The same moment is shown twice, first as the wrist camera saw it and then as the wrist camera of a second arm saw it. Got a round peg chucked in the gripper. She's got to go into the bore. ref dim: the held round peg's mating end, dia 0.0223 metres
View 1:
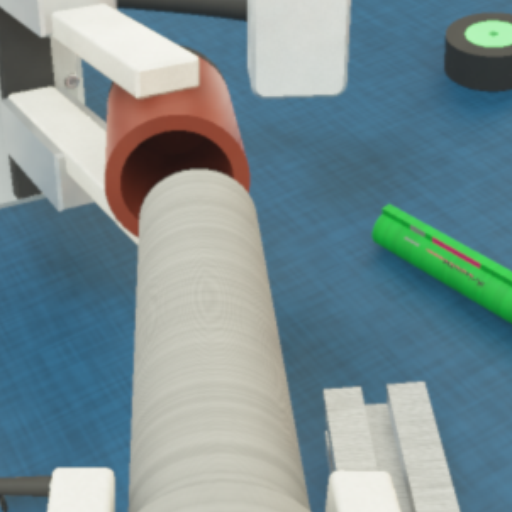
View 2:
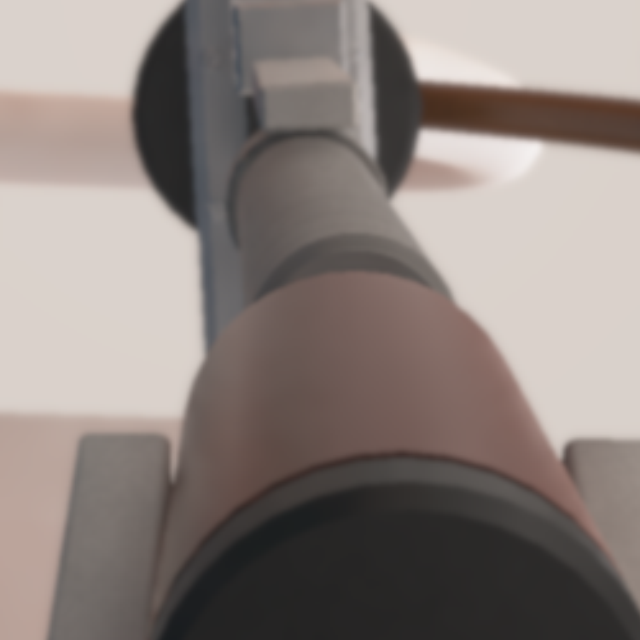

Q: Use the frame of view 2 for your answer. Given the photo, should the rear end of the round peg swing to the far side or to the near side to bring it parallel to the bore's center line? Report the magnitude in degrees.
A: 1° to the near side
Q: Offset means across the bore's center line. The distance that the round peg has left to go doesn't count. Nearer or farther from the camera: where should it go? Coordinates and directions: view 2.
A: farther
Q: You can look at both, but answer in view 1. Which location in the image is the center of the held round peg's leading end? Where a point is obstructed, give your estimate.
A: (197,218)
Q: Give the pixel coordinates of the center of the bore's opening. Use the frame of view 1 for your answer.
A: (177,182)
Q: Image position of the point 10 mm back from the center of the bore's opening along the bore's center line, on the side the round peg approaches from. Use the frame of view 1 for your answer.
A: (179,203)
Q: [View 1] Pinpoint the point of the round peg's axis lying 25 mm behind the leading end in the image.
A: (202,288)
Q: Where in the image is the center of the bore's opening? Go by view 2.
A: (354,442)
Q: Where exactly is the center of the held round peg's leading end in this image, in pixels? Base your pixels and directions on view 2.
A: (356,344)
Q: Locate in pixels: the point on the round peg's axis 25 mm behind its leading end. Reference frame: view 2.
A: (337,290)
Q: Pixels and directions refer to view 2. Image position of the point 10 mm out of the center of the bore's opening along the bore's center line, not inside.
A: (347,405)
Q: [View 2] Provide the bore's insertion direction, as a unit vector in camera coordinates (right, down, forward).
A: [0.00, 0.05, -1.00]
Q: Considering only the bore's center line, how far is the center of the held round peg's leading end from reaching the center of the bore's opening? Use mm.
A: 19.6 mm
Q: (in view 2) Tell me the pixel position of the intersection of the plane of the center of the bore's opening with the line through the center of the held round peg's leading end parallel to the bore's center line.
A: (369,408)
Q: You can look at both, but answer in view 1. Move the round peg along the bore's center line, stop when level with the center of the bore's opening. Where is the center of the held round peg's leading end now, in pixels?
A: (191,176)
